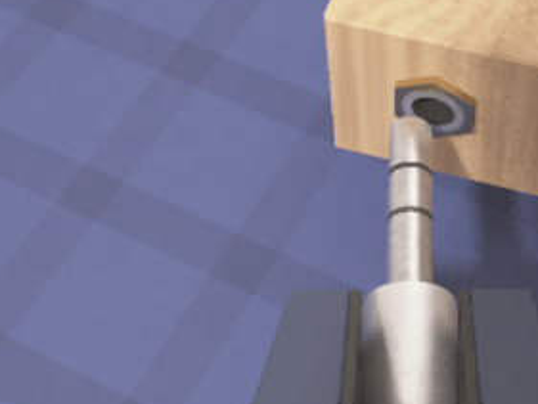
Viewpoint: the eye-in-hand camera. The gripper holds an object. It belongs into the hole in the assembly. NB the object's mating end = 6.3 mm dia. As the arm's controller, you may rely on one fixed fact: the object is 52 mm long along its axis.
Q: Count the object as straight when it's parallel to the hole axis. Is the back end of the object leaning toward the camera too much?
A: Yes

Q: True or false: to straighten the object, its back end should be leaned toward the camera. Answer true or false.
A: false

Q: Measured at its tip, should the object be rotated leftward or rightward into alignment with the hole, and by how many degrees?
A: Rightward, 15°

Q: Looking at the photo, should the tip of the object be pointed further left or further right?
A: It should be pointed further right.

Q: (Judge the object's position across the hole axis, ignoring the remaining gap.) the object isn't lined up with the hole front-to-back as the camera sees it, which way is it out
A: back, away from the camera

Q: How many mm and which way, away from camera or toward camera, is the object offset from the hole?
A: 0.8 mm away from the camera.

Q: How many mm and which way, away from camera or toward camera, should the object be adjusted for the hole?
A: 0.8 mm toward the camera.

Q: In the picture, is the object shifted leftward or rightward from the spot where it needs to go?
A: It's shifted leftward.
